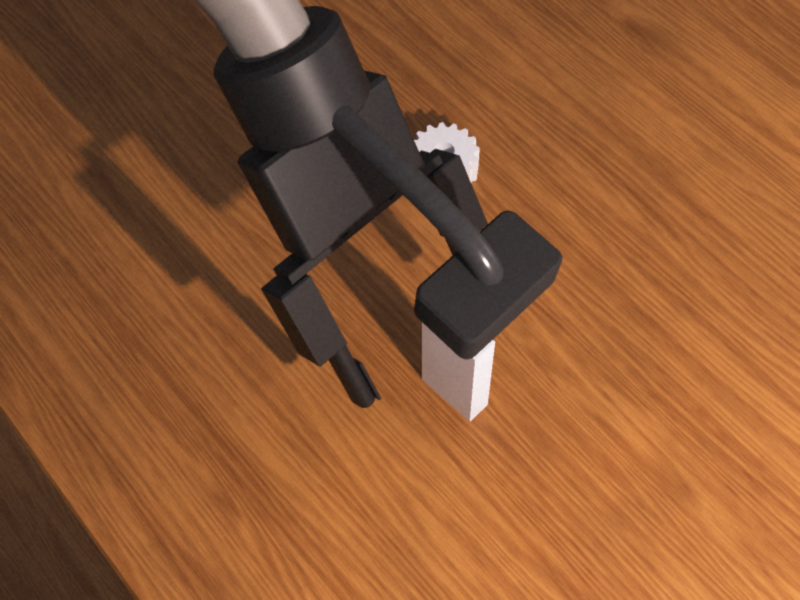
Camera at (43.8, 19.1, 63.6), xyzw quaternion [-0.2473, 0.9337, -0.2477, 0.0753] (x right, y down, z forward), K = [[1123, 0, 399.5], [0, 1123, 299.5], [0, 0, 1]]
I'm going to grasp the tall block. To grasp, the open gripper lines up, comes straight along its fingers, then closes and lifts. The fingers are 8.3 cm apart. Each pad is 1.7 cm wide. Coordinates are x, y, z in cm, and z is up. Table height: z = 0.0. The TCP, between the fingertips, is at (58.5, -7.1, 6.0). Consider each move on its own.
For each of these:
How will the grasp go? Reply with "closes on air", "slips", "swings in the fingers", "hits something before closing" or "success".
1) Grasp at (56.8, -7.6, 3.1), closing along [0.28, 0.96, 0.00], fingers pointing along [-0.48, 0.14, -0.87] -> success
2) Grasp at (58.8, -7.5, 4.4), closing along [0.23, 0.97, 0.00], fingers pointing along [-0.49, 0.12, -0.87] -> success
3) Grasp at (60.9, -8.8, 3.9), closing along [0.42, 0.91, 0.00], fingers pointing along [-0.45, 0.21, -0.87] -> closes on air
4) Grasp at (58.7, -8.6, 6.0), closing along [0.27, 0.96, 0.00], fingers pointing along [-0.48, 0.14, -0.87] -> success
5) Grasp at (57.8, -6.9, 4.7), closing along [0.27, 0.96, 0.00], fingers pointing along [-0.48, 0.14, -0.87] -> success
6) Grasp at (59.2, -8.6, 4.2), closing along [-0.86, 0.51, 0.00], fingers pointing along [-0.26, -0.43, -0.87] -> hits something before closing
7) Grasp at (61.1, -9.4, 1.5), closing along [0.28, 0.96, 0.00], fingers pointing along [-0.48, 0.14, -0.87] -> closes on air
